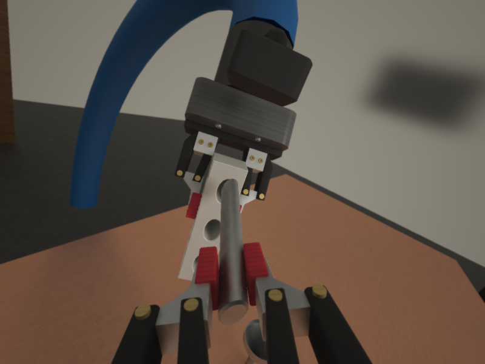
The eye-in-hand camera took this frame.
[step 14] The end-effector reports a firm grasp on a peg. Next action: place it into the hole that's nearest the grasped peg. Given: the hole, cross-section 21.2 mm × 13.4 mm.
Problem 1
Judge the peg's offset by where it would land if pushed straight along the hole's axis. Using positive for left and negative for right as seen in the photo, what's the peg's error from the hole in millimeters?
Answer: -3.2 mm

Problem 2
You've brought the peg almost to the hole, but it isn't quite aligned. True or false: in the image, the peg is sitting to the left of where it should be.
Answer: False

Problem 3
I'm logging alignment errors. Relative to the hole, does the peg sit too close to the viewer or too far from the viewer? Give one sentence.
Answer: It sits too close to the viewer.

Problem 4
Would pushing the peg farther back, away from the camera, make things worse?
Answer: No

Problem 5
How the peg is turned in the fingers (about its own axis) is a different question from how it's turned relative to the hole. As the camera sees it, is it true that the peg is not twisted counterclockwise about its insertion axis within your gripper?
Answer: Yes

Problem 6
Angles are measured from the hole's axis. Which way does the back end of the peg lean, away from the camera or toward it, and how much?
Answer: Away from the camera, 12.7 degrees.
